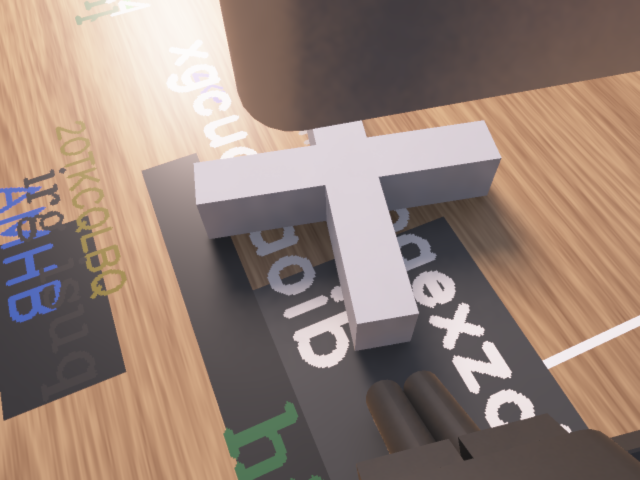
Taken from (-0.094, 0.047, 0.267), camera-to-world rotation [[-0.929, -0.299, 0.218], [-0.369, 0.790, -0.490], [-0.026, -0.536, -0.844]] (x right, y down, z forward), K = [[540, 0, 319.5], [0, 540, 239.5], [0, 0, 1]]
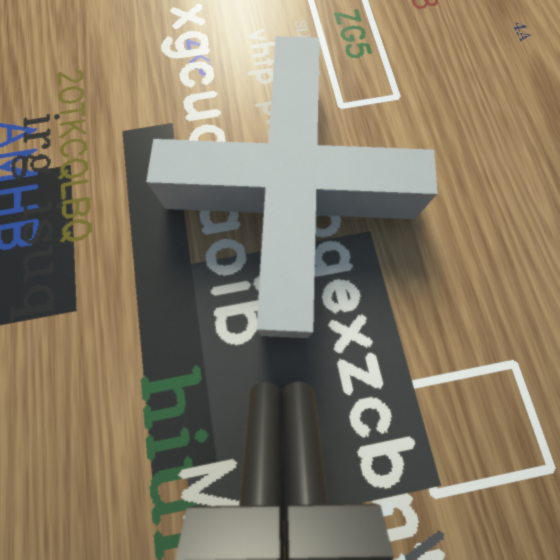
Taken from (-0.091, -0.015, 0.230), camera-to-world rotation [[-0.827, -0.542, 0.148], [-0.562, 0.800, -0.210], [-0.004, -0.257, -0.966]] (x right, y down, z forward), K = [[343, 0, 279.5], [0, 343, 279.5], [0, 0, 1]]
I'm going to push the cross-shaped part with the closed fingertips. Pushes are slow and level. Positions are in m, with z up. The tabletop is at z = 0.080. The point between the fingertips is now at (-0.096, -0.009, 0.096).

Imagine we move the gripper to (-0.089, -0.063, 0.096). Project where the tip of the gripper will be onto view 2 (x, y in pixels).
(342, 267)

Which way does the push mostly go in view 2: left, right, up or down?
up

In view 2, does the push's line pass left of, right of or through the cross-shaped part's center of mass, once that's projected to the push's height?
Right of it

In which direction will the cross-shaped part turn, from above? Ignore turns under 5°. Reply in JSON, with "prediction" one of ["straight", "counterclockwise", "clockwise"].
{"prediction": "counterclockwise"}
